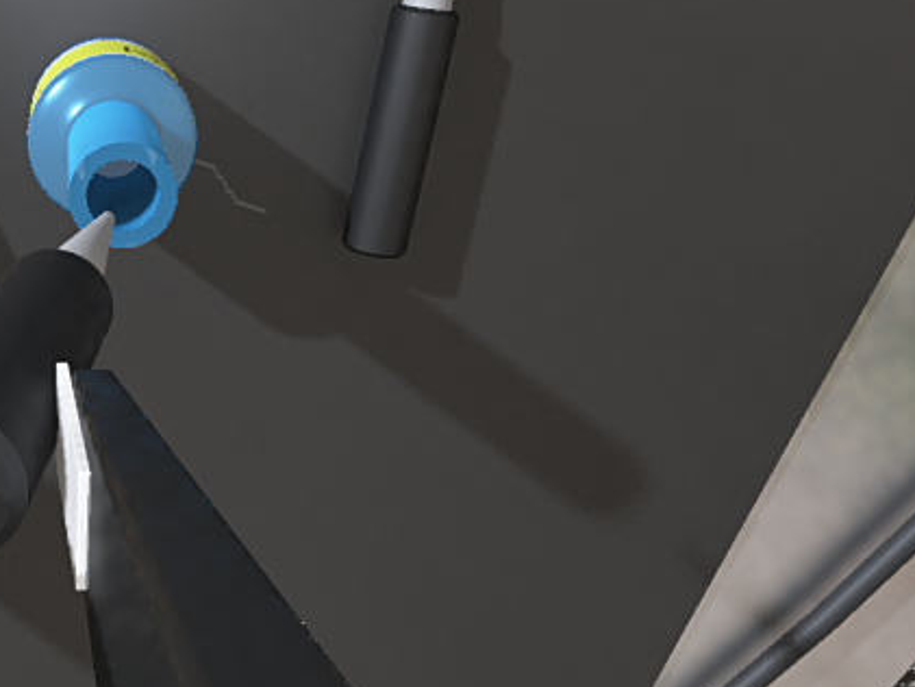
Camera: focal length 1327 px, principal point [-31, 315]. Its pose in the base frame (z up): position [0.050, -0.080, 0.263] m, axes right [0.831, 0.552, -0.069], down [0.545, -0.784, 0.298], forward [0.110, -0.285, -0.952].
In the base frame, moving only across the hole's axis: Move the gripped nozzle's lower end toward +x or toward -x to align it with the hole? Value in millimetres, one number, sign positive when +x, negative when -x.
2.1

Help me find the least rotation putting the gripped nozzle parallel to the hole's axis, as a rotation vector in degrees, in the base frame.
[-6, 8, 0]

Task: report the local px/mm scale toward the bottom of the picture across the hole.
6.9

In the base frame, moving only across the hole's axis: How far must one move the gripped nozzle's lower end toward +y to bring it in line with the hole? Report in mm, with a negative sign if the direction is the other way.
1.4

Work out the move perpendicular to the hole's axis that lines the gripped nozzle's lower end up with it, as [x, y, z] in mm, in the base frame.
[2.1, 1.4, 0.0]

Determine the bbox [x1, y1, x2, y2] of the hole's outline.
[86, 159, 159, 231]

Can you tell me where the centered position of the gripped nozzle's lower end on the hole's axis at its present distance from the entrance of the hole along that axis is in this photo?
[126, 218]

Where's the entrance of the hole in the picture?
[122, 195]

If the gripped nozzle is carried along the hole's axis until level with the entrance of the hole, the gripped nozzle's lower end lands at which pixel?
[105, 195]

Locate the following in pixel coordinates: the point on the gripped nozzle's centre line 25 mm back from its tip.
[77, 267]

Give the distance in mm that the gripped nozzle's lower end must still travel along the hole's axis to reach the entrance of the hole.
Hard to tell from nearly end-on: about 0 to 19 mm. A side view would help.

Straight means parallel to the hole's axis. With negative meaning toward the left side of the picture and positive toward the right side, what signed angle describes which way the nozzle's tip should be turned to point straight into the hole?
-9.7°

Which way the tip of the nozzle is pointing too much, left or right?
It points too much to the right.

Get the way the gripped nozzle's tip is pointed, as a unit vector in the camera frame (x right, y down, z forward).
[0.24, -0.30, 0.93]

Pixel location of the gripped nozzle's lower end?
[108, 218]

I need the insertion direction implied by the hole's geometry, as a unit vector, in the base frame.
[0.00, 0.00, -1.00]
